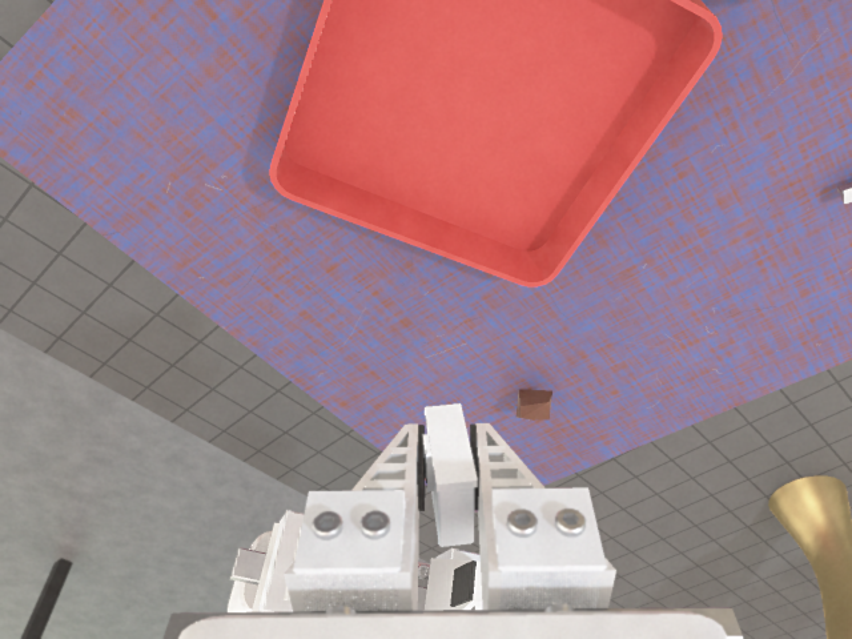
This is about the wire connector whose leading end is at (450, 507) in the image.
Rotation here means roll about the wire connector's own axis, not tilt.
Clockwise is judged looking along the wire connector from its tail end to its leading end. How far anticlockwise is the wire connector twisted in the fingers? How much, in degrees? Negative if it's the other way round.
7

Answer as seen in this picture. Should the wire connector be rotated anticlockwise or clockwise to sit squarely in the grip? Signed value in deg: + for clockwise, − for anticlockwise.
7
